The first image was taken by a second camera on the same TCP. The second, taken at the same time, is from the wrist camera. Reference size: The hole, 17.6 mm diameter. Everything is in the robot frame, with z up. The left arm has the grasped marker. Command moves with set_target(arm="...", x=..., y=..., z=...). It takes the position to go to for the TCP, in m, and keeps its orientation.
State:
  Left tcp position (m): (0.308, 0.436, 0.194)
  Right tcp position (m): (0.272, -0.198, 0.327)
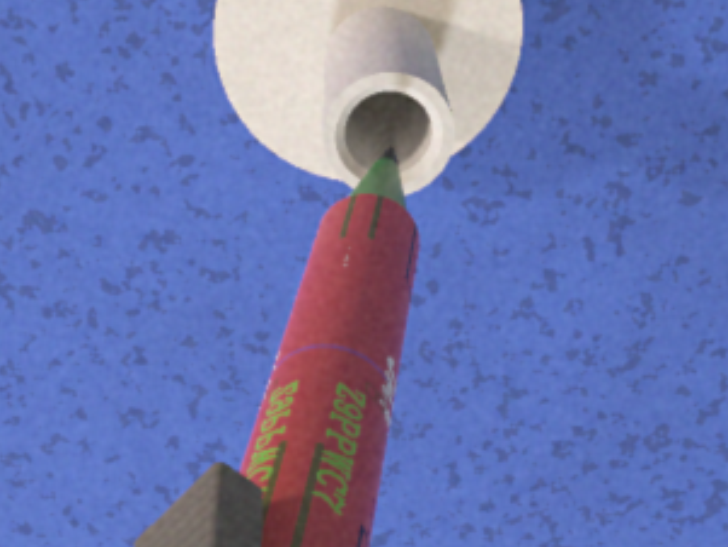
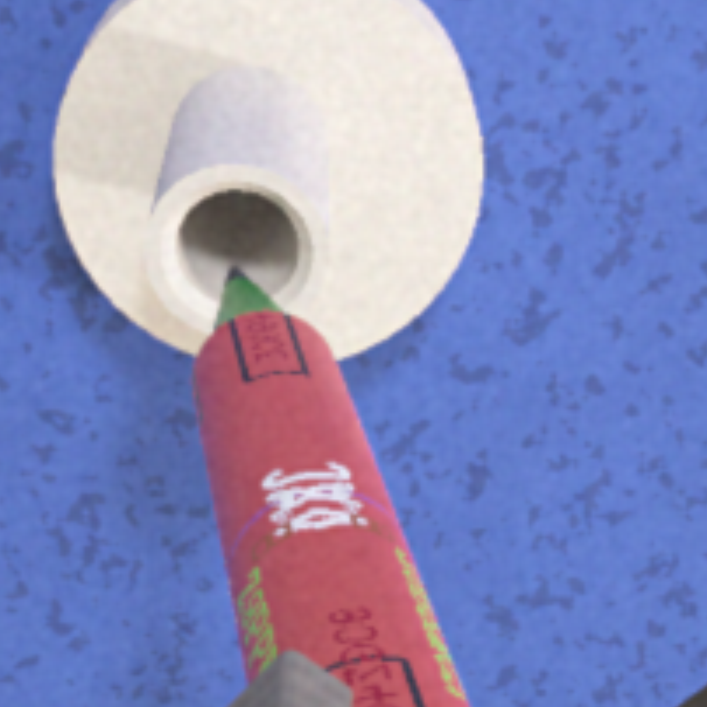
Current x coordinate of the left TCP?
0.308
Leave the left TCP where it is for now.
set_target(arm="left", x=0.308, y=0.436, z=0.194)
